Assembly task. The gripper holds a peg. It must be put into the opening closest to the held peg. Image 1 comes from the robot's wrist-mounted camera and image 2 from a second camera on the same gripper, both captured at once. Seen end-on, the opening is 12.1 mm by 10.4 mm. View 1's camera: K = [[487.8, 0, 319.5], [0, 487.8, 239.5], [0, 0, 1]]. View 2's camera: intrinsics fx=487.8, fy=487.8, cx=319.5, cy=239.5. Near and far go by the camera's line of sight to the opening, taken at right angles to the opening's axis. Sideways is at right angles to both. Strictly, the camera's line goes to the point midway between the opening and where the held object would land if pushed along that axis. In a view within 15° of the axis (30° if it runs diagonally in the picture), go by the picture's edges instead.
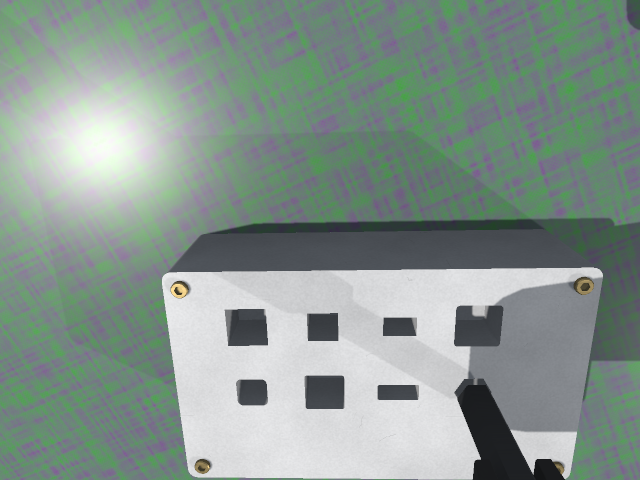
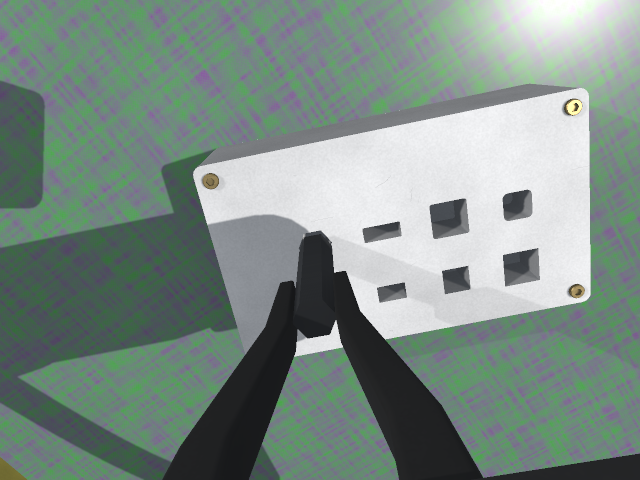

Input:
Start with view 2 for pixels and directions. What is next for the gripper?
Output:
It's lined up and straight, so slide it straight in.
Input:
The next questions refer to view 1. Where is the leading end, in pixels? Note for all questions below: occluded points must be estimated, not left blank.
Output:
x=475, y=398
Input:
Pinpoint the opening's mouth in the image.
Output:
x=472, y=392
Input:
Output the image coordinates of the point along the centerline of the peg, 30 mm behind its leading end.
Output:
x=508, y=471
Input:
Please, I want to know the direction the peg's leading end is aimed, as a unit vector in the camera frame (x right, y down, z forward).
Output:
[0.01, -0.32, 0.95]
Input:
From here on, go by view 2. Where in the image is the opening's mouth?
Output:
x=315, y=245
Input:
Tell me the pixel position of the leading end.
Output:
x=315, y=248
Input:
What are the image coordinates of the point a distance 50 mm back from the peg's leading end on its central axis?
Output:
x=314, y=319
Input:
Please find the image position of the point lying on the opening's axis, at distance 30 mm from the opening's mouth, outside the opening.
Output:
x=317, y=280
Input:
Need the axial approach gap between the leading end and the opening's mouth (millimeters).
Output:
3.2 mm
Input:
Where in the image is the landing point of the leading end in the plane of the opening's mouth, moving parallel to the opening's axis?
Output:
x=315, y=245
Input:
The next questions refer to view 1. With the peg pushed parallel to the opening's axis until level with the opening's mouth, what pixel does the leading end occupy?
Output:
x=472, y=392
